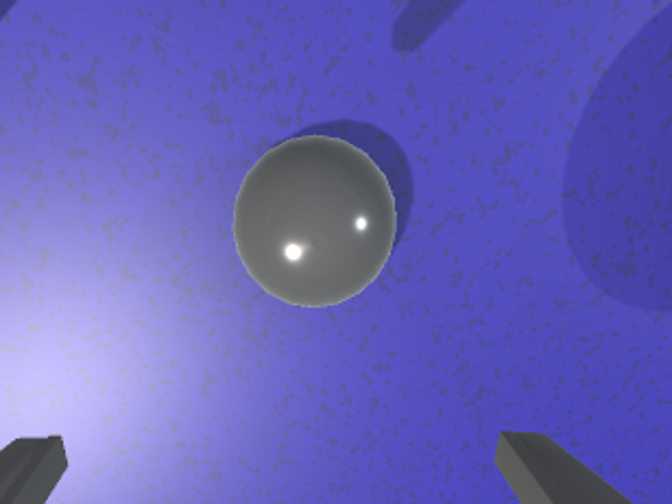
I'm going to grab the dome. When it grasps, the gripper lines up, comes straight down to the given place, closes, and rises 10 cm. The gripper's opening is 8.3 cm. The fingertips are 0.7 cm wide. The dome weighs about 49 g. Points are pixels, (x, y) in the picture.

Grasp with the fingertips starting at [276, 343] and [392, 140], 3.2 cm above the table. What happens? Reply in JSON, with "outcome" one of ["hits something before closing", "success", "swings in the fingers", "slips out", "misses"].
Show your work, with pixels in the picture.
Way in: clear.
The fingers overlap it by 0.2 cm from their tips.
They meet a corner or a slope.
That's too steep for friction to hold.
Answer: {"outcome": "slips out"}
